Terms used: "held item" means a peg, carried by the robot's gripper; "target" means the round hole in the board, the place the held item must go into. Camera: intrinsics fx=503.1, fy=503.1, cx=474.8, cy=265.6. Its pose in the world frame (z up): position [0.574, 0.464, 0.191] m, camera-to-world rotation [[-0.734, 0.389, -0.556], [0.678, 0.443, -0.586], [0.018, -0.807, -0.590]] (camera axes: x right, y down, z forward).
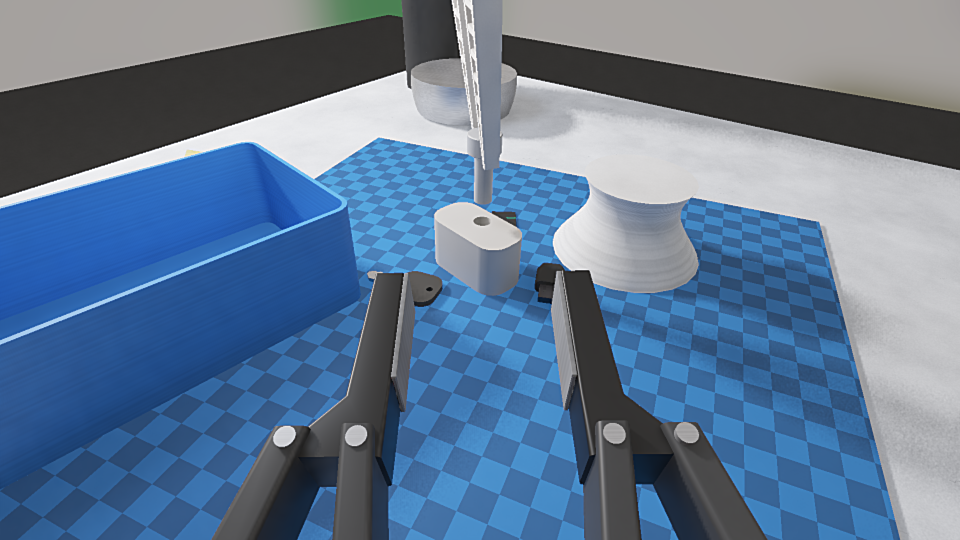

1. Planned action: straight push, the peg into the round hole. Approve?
Yes. It's lined up and straight, so slide it straight in.
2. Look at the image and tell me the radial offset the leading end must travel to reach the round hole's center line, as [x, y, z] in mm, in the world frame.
[0.0, 0.0, 0.0]
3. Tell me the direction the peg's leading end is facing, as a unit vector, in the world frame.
[0.00, 0.00, -1.00]
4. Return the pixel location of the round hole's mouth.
(482, 221)
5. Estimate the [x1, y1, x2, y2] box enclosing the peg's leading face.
[473, 195, 491, 204]
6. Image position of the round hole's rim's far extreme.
(482, 216)
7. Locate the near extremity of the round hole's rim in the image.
(482, 225)
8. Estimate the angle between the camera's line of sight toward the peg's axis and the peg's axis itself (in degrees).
62°
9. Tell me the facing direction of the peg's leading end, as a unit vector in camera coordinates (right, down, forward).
[-0.02, 0.81, 0.59]
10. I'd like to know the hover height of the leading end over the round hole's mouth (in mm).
14.5 mm
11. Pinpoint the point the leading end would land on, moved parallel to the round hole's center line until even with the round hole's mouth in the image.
(482, 221)
